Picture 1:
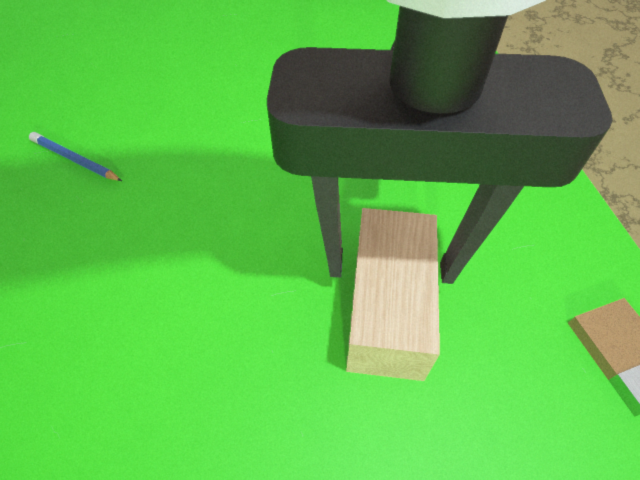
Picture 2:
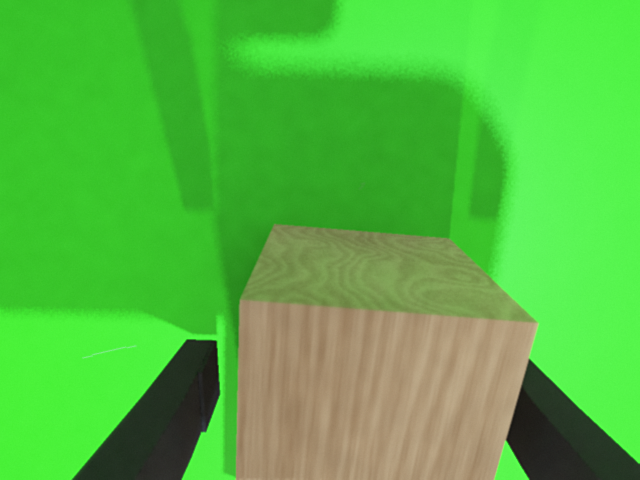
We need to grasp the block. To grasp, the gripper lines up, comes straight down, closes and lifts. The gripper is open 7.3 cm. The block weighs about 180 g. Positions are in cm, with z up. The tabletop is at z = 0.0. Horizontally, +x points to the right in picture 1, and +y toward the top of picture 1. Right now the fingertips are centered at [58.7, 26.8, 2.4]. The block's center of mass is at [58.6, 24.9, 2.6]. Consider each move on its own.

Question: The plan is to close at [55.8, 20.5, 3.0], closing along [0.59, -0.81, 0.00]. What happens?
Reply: It slips out as the fingers close.

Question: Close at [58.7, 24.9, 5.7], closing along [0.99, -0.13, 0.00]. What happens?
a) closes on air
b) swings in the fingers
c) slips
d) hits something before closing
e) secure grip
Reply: a

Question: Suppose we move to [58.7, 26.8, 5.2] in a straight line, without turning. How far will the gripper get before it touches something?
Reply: All the way

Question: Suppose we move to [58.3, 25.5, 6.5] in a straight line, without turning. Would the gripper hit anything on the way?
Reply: No

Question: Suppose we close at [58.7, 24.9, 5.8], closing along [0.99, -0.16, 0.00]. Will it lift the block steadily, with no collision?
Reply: No.

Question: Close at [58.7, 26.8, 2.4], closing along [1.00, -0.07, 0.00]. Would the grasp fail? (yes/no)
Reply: no

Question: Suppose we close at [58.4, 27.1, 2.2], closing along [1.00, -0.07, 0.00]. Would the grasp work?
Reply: Yes.

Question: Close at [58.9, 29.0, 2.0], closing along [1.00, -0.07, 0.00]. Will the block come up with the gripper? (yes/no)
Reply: yes

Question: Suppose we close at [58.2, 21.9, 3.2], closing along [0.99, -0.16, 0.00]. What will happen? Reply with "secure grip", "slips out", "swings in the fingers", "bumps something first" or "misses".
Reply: secure grip

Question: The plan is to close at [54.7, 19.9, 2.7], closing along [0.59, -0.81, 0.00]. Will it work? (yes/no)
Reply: no

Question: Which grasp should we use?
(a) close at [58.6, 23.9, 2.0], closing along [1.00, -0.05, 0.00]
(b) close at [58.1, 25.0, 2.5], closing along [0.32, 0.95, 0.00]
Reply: (a)

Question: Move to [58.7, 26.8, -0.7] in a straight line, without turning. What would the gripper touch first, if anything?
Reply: The table

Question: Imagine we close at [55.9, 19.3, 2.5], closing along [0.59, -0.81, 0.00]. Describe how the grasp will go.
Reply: It slips out as the fingers close.
